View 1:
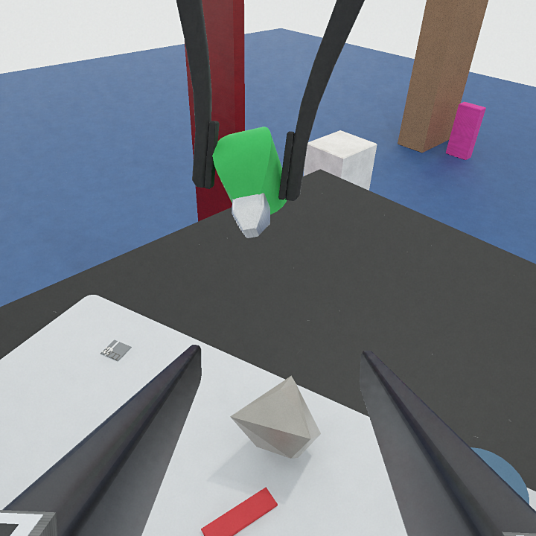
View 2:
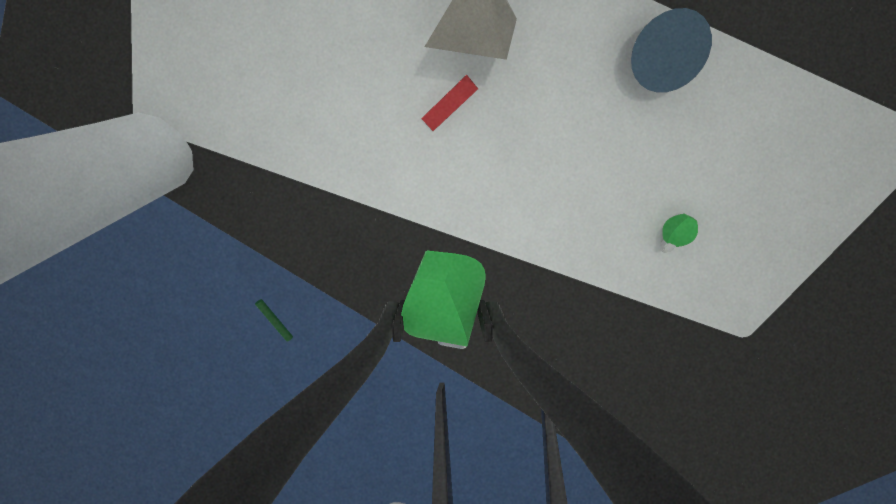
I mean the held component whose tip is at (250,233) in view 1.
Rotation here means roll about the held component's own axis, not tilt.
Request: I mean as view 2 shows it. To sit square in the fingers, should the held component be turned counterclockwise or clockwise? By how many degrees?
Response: 17 degrees counterclockwise

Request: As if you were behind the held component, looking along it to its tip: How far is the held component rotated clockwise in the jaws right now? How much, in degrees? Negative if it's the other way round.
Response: +17
